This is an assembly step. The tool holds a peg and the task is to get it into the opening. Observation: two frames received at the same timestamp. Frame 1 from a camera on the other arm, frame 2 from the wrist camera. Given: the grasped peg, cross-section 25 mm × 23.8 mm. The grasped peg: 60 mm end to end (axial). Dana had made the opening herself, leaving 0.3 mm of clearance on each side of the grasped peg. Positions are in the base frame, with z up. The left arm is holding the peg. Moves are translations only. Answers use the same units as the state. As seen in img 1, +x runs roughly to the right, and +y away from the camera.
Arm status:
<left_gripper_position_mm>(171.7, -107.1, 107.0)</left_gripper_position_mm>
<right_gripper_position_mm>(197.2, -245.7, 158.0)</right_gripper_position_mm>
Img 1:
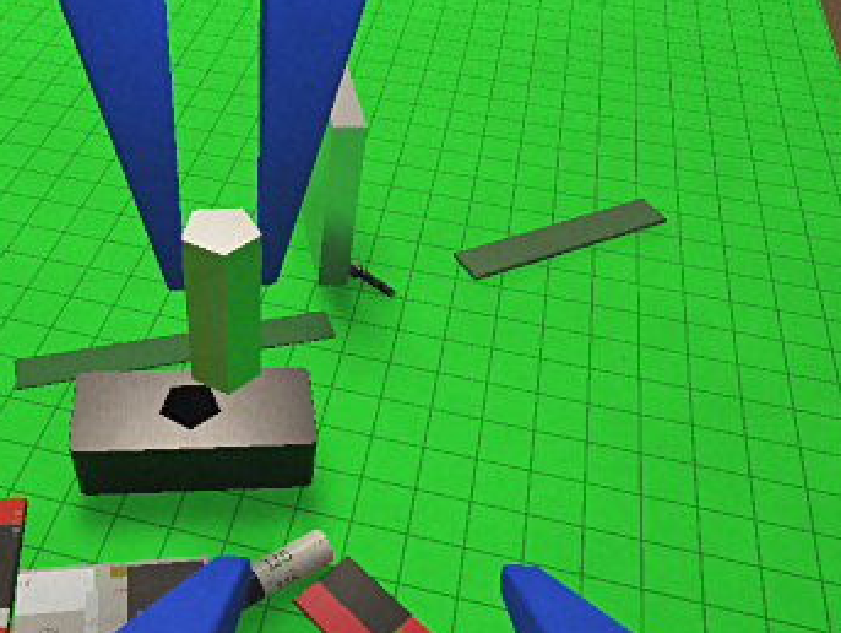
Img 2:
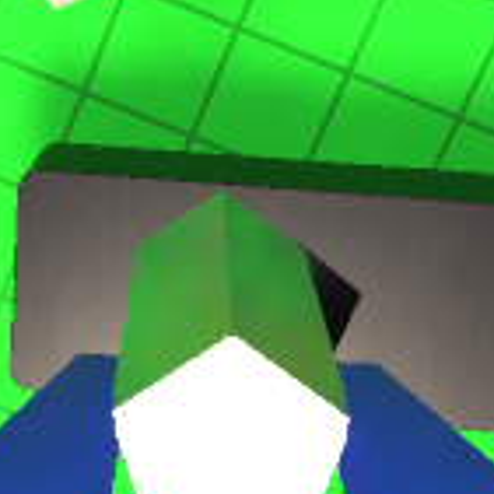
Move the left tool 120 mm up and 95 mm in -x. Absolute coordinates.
(76.7, -107.1, 227.0)
